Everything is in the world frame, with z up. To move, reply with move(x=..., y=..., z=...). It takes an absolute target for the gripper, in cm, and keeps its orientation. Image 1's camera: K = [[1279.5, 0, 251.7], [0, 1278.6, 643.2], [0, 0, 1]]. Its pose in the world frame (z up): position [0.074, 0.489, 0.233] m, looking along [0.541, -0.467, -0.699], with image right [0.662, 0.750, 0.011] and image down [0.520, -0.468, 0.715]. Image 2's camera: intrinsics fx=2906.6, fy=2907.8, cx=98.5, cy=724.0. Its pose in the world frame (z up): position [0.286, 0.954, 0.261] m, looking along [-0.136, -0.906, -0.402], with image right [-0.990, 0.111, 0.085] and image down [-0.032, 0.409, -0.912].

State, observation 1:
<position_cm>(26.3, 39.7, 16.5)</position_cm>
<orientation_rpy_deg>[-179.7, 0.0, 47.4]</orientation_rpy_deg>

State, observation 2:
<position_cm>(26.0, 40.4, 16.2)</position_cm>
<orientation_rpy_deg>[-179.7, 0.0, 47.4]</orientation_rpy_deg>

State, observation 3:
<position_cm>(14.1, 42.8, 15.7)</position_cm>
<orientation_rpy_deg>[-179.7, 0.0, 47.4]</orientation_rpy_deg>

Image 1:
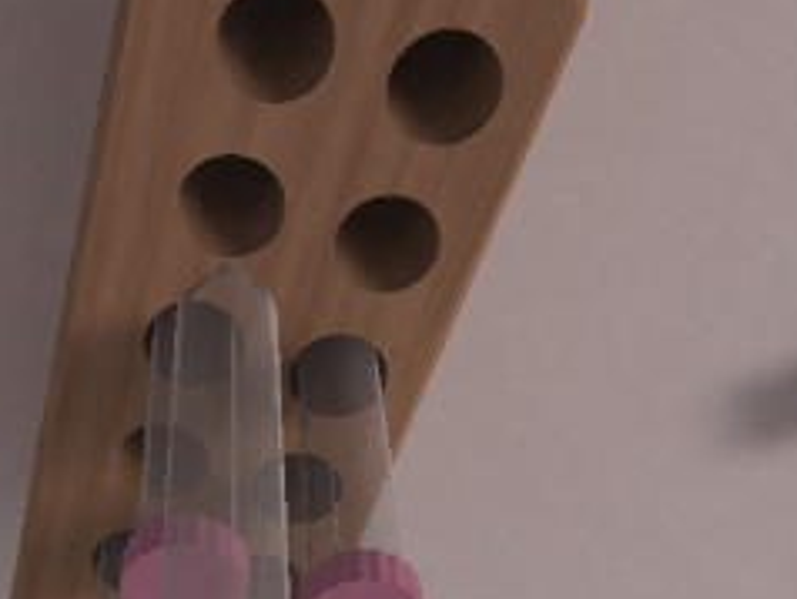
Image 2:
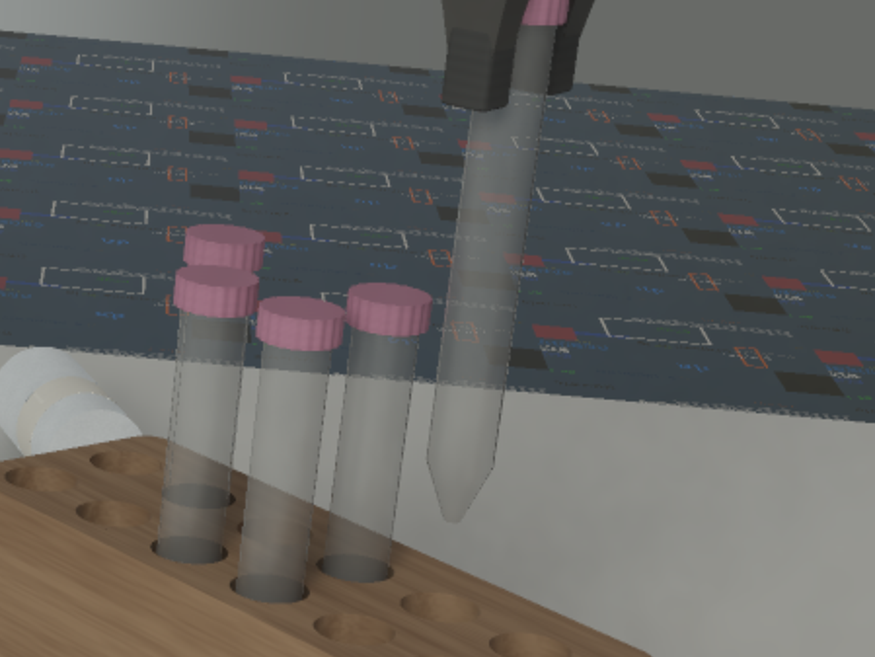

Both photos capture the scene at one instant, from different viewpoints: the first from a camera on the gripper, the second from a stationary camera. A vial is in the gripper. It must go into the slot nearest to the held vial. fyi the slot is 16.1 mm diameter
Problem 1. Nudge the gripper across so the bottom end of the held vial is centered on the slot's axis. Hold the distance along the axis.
move(x=14.1, y=42.9, z=15.7)
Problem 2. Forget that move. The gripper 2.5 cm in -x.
move(x=11.6, y=42.8, z=15.7)
